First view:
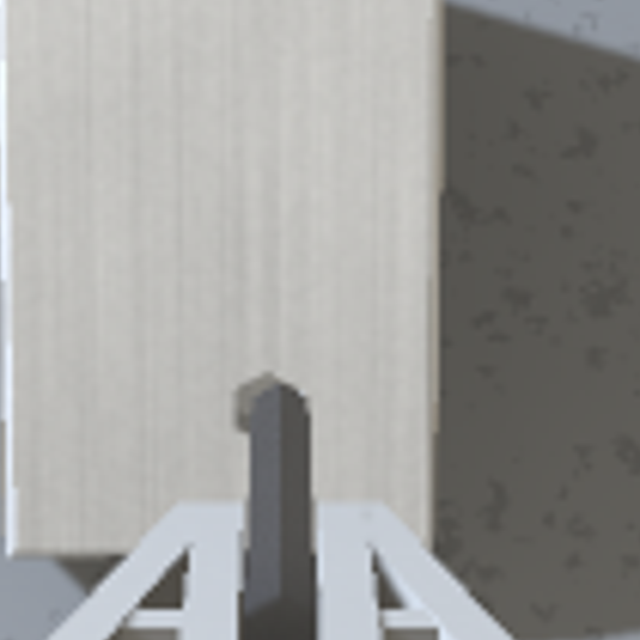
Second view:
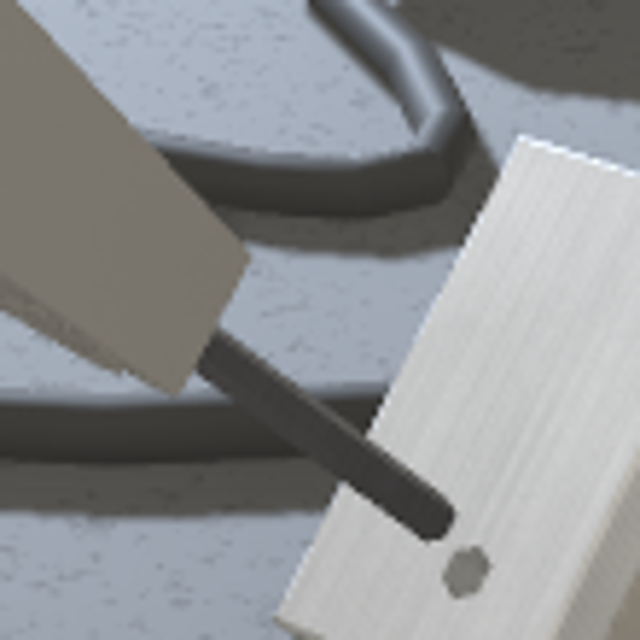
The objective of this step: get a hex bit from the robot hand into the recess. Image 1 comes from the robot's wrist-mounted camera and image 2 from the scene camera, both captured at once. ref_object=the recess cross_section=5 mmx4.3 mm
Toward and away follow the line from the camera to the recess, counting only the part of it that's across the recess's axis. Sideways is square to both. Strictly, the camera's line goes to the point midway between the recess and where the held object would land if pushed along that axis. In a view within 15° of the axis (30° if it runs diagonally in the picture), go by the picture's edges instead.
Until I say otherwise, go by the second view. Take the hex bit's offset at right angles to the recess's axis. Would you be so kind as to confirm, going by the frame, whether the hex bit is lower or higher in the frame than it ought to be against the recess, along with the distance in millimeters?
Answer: Higher, 1.9 mm
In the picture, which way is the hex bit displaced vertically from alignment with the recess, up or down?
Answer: Up
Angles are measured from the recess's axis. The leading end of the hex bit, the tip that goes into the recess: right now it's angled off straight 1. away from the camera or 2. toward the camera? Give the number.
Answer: 2
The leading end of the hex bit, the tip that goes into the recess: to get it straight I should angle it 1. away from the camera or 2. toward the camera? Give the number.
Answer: 1
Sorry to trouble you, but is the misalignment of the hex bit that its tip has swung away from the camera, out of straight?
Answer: No
